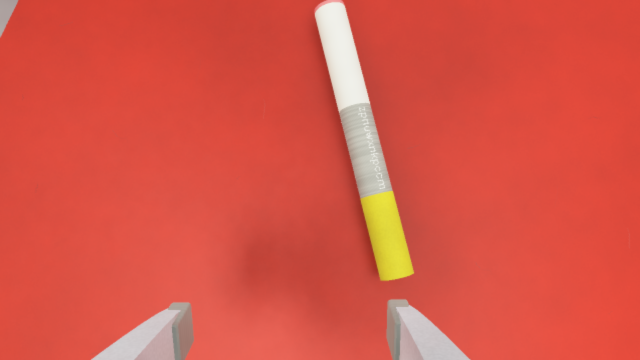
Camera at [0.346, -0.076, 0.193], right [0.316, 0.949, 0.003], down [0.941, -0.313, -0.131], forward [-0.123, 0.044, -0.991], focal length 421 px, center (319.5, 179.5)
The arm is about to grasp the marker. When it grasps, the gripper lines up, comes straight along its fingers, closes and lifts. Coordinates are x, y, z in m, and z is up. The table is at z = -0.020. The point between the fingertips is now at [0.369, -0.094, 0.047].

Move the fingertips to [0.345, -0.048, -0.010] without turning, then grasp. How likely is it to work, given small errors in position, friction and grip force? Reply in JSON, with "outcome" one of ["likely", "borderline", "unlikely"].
{"outcome": "borderline"}

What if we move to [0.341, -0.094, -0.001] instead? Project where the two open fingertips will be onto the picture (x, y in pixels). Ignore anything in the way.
[206, 238] and [348, 237]

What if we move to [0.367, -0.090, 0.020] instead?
[222, 299] and [384, 297]

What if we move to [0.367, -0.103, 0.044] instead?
[166, 321] and [357, 318]
